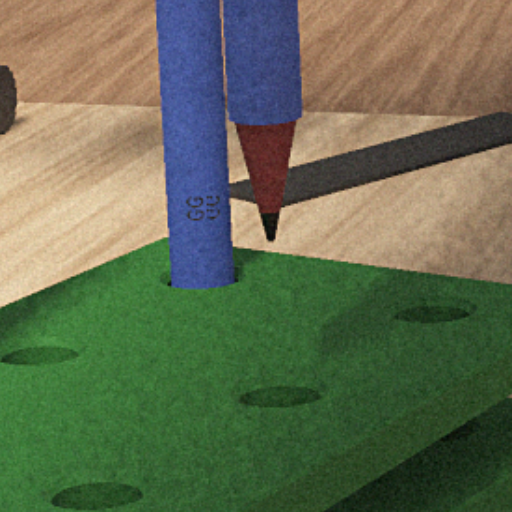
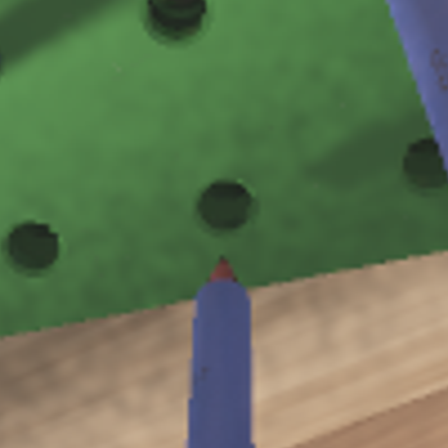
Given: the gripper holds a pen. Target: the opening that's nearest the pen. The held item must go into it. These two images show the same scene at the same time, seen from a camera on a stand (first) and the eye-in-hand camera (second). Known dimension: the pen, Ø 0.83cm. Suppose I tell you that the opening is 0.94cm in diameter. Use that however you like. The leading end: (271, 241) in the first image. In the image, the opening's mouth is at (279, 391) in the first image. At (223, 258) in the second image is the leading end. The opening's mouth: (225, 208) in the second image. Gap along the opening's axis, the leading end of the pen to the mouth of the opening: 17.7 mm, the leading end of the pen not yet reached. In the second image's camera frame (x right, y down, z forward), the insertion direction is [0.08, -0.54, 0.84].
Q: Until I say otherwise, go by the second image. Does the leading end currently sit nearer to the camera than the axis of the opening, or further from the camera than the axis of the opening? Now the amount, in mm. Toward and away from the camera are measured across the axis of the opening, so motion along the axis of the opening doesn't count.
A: 0.0 mm
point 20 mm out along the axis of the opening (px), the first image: (271, 220)
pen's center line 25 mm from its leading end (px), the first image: (260, 19)
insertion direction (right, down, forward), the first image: [0.04, 0.96, 0.26]
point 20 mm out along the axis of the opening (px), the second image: (224, 265)
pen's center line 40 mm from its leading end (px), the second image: (221, 405)
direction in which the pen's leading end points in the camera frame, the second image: [0.08, -0.54, 0.84]
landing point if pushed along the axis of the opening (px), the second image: (224, 208)
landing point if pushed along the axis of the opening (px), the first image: (277, 391)
